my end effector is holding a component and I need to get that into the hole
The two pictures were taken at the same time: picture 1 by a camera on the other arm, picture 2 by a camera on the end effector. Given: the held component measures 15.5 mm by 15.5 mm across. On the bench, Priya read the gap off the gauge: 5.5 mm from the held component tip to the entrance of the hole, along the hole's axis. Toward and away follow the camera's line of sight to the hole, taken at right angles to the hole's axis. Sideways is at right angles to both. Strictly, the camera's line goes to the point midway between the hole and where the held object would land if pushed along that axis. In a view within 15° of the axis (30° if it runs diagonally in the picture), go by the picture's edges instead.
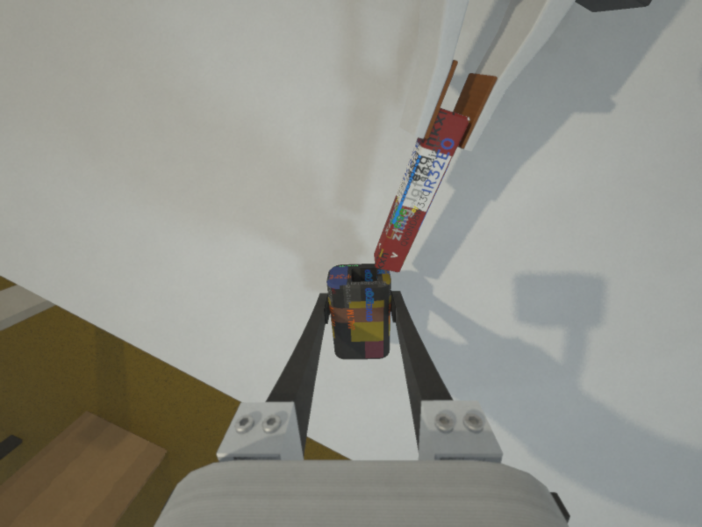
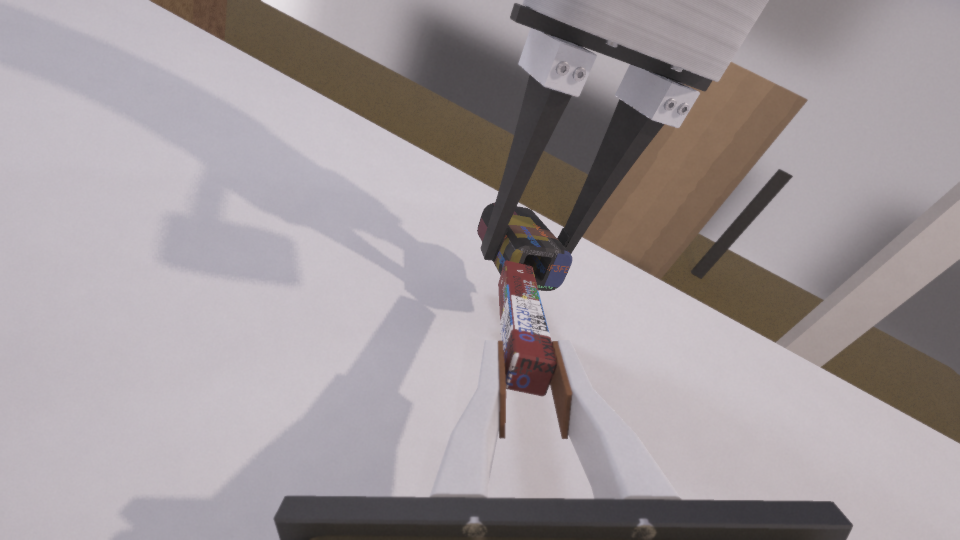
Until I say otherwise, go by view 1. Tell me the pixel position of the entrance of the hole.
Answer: (364, 274)
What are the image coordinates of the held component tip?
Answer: (385, 263)
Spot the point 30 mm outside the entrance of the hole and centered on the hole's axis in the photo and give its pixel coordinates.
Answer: (362, 228)
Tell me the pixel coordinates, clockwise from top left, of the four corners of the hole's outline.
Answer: (351, 268), (376, 267), (378, 281), (350, 282)
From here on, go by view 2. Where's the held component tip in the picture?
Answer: (515, 275)
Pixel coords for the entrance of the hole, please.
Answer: (534, 268)
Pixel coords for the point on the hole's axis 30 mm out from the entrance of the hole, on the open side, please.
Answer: (557, 300)
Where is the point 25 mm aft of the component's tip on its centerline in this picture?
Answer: (518, 297)
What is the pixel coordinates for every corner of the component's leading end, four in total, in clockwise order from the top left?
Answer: (506, 261), (530, 267), (523, 289), (499, 283)
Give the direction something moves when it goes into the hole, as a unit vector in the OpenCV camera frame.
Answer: [-0.26, -0.53, 0.81]
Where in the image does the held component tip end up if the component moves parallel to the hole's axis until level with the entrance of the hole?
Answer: (511, 270)
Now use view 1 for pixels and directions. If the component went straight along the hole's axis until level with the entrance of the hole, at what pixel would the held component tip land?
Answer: (385, 271)
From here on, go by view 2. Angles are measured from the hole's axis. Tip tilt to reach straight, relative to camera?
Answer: 17° toward the camera.
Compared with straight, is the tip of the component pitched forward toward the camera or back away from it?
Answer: The tip is pitched back away from the camera.
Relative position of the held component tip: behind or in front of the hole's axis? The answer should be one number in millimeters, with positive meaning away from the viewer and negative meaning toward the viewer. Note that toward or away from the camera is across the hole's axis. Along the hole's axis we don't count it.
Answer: -7.9
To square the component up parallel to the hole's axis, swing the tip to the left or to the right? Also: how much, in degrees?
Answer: 8 deg left
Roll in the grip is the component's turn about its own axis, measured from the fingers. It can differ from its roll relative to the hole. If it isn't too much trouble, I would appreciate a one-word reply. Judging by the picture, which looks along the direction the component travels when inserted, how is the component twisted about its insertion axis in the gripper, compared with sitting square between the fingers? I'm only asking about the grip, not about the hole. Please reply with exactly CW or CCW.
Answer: CW
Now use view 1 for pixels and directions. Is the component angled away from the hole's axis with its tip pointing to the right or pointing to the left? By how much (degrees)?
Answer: 19 deg left
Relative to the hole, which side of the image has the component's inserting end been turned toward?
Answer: Left
